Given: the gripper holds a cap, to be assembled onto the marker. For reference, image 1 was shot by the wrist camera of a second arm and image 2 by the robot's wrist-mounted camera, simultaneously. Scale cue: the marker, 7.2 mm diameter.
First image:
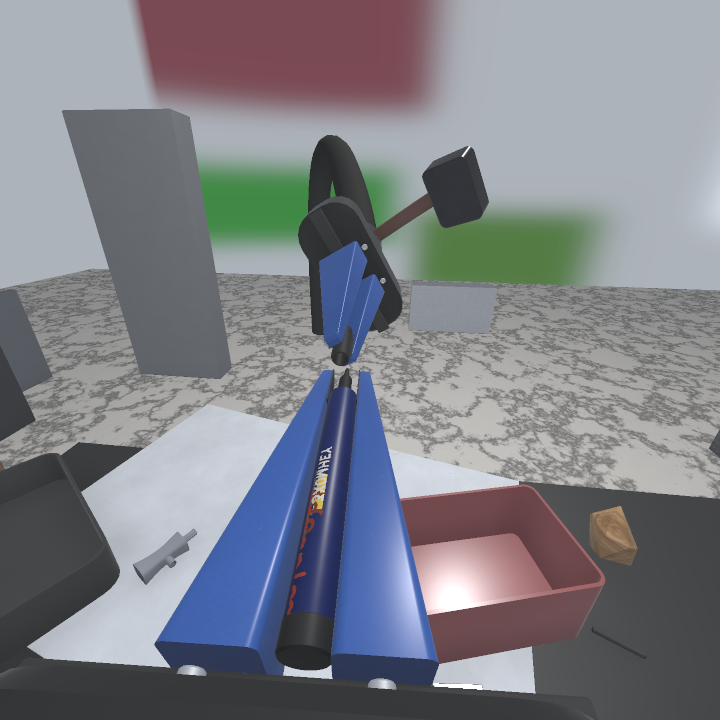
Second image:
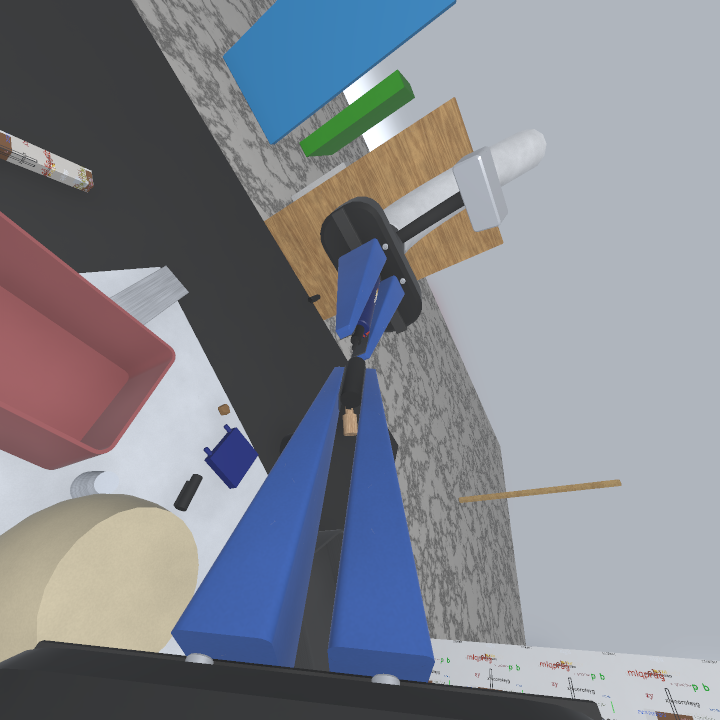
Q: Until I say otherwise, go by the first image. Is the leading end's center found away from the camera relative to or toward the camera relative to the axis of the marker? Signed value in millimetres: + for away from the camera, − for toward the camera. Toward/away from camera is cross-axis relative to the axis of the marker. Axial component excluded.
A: -0.1
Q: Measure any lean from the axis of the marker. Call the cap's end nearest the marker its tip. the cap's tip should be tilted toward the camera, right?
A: yes
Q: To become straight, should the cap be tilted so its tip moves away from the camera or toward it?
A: It should be tilted so its tip moves toward the camera.
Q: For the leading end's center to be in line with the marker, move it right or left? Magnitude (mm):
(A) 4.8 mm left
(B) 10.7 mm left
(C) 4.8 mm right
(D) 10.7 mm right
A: C
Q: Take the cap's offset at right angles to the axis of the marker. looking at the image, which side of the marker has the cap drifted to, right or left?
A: left
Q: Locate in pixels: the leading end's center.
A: (340,359)
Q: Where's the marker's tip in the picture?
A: (347,369)
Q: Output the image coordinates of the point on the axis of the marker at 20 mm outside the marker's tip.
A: (350,351)
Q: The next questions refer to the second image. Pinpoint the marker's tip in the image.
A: (353,349)
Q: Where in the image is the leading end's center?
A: (356,364)
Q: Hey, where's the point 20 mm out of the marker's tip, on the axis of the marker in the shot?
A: (348,368)
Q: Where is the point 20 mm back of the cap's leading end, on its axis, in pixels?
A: (353,385)
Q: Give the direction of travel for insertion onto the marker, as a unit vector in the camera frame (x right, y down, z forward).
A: [0.12, -0.54, 0.84]
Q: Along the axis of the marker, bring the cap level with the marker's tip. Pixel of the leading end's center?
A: (358,355)
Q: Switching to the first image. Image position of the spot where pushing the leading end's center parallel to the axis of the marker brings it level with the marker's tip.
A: (338,368)
